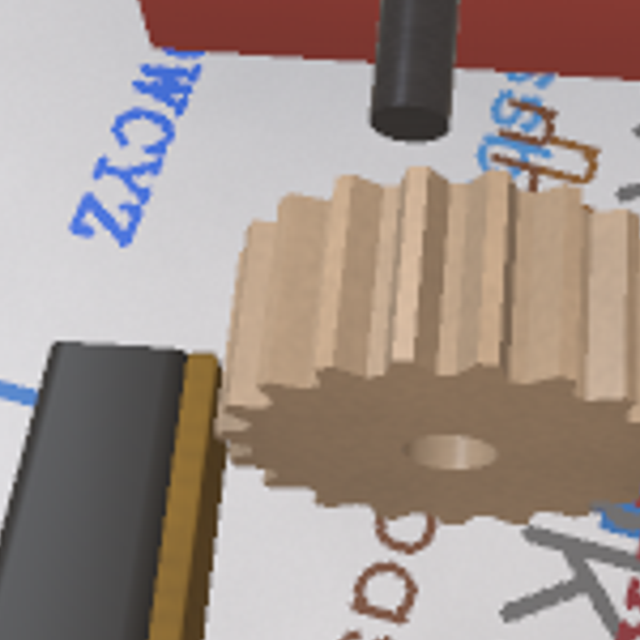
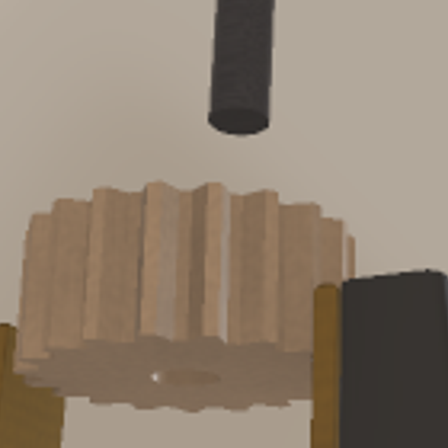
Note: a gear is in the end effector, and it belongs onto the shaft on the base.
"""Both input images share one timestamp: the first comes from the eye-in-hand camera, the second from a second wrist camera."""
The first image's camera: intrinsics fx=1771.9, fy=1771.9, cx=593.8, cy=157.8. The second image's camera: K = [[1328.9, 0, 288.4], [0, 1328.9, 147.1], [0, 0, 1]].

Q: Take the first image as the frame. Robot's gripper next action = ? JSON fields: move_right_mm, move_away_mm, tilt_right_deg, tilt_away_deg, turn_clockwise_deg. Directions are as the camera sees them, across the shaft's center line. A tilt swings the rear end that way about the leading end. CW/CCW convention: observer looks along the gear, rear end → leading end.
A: {"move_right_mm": -4.1, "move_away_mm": 0.3, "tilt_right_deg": 0, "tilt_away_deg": 4, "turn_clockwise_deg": 0}
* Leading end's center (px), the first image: (461, 274)
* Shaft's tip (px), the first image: (409, 124)
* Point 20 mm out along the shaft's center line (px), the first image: (384, 415)
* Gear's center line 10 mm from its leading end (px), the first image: (451, 422)
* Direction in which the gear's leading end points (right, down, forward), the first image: [0.02, -0.87, 0.50]
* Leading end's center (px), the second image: (191, 240)
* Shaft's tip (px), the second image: (238, 121)
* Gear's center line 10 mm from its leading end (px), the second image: (187, 355)
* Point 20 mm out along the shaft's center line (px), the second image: (227, 341)
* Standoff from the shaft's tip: 11 mm
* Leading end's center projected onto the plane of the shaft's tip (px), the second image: (198, 130)
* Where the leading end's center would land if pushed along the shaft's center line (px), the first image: (471, 126)
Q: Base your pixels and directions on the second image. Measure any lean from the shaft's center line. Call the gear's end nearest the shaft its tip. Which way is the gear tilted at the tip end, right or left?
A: Left
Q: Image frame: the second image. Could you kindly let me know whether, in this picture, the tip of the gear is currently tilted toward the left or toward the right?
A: The tip is tilted toward the left.
